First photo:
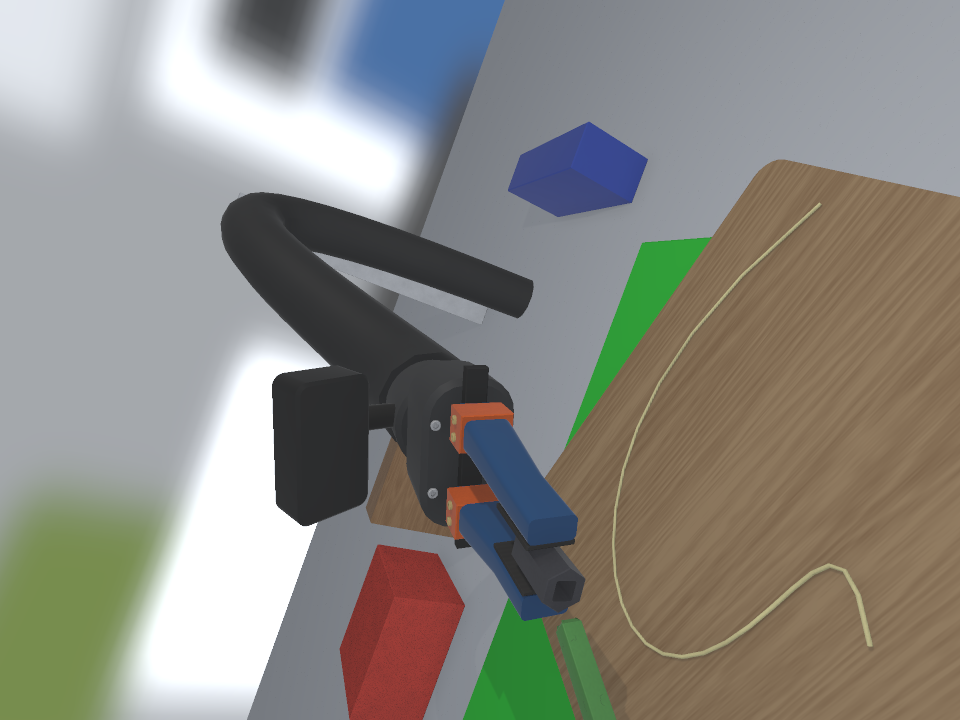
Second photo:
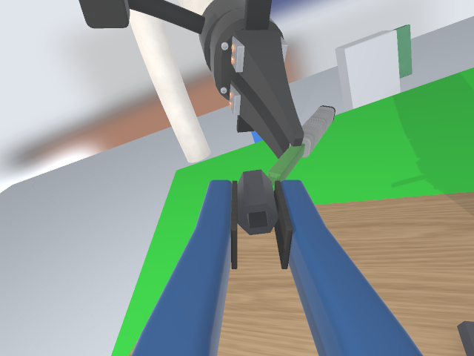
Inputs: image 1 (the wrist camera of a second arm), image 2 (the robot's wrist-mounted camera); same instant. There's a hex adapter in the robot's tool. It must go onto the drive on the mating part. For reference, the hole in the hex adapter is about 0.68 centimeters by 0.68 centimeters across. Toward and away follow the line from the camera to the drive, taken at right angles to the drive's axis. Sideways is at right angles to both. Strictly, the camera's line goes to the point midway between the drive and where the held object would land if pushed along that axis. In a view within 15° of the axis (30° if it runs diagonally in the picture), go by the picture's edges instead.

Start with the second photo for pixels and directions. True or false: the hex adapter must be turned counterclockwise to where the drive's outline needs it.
False
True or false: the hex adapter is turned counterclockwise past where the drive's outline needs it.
True
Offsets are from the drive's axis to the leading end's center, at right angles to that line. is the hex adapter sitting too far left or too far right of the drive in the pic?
too far left
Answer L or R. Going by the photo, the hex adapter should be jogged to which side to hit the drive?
R
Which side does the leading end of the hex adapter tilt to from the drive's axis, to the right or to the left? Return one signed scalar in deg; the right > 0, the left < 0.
-23.4
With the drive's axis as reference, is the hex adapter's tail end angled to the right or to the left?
Right
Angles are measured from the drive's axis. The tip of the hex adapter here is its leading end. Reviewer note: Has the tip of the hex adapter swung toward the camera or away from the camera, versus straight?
The tip has swung 16.8° away from the camera.
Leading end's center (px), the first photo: (564, 591)
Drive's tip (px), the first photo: (567, 621)
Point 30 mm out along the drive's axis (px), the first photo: (536, 529)
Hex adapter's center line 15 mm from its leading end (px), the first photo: (542, 560)
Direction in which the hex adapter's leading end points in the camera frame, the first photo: [0.31, 0.22, -0.93]
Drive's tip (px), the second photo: (272, 180)
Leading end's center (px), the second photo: (253, 183)
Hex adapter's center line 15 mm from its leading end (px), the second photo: (256, 204)
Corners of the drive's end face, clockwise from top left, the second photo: (267, 174), (278, 177), (277, 187), (266, 184)
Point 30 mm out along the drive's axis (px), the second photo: (240, 220)
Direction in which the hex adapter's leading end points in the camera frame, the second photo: [0.00, -0.50, 0.87]
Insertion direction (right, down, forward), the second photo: [0.48, -0.46, 0.75]
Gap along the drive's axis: 0.0063 m
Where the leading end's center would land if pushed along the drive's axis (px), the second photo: (260, 176)
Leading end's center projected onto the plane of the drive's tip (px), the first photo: (572, 613)
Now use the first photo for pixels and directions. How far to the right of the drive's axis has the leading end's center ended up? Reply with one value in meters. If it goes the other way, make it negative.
0.0022
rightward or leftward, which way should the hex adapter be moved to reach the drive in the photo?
leftward
